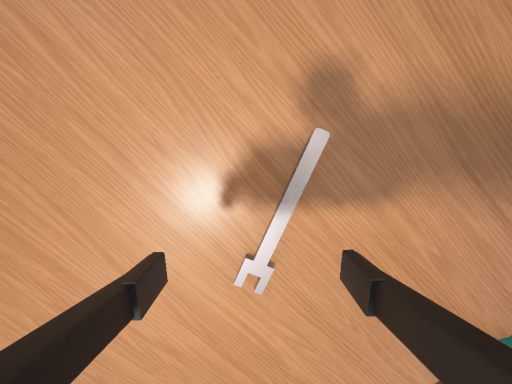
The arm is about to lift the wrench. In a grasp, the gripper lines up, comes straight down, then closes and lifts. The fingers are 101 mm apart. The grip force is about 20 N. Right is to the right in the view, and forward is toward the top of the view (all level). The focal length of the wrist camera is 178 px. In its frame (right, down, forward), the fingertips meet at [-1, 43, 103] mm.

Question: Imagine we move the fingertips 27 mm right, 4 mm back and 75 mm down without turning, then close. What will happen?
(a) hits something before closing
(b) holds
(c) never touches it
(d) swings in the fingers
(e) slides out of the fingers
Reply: c
